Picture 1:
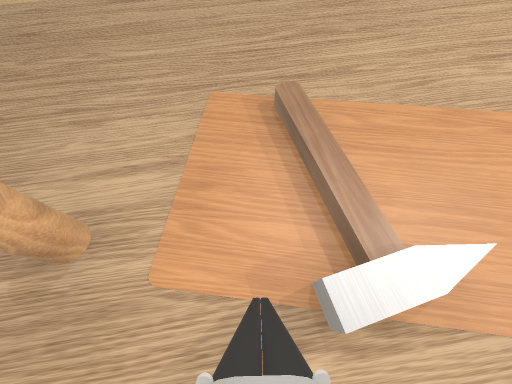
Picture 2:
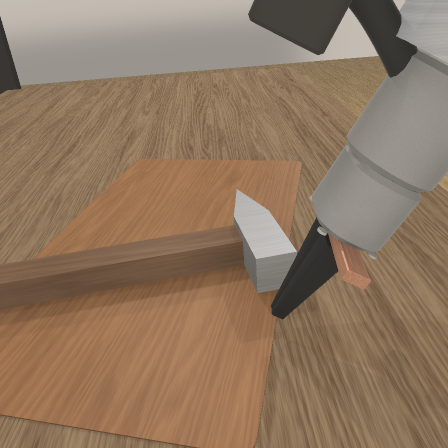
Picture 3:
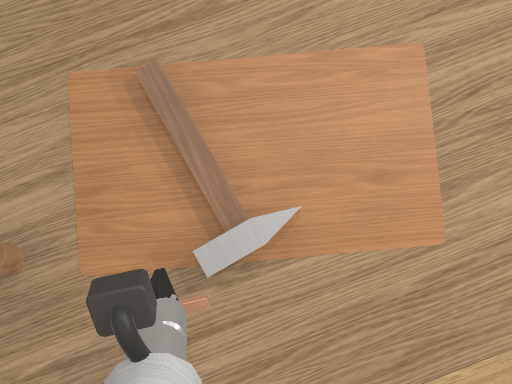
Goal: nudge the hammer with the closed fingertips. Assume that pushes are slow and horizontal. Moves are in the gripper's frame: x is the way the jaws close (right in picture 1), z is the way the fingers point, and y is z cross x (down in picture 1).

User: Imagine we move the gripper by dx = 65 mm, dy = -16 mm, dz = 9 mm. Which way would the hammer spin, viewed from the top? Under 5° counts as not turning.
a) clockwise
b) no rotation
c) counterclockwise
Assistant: b

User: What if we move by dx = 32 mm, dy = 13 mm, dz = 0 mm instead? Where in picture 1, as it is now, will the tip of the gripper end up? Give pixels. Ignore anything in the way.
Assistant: (314, 322)

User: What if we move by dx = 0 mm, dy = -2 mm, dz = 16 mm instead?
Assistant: (260, 288)
